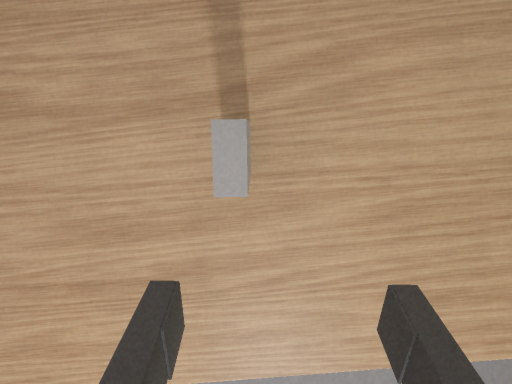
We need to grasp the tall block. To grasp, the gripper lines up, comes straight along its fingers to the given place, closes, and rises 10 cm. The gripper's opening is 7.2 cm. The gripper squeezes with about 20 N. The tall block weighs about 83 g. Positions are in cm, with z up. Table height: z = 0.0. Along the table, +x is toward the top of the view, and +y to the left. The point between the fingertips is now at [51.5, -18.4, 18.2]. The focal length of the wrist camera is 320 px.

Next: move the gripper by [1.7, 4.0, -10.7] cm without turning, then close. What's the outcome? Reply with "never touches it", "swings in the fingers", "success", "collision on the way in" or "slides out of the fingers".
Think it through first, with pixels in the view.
Open fingertips: [159, 195] and [265, 197]
Their height above the table: 7.5 cm
Way in: clear.
The fingers overlap it by 2.1 cm from their tips.
Width at the pads: 2.2 cm
Once gripped, the pads press on it head-on.
Weight: about 83 g
Center of mass: [235, 152]
The pads can hold that.
Answer: success

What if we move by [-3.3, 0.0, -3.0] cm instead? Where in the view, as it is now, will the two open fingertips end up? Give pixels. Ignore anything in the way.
[200, 334] and [352, 337]

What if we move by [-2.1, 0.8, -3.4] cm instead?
[183, 307] and [334, 309]
